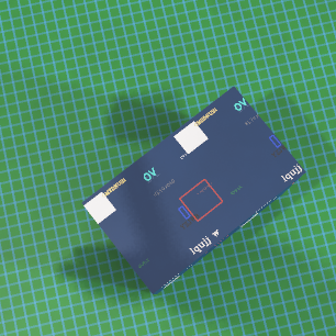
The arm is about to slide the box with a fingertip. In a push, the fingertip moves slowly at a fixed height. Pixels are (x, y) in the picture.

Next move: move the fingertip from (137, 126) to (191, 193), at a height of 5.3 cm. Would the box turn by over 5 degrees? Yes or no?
No

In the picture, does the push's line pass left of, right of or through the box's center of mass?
Through it

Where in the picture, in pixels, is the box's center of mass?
(192, 198)

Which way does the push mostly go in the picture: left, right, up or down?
down
